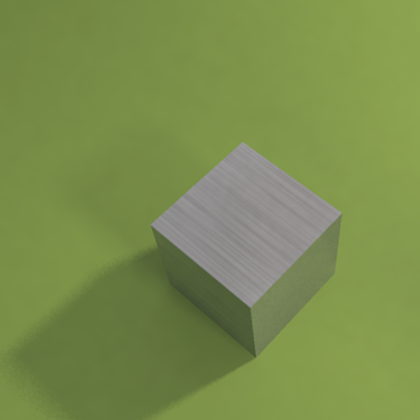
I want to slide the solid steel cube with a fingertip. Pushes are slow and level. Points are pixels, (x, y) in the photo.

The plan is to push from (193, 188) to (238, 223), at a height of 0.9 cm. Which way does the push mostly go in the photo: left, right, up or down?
right

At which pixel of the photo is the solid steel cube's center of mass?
(249, 251)

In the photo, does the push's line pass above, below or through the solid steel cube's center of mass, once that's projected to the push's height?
Above it

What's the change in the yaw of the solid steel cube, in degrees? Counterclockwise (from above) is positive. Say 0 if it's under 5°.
-22
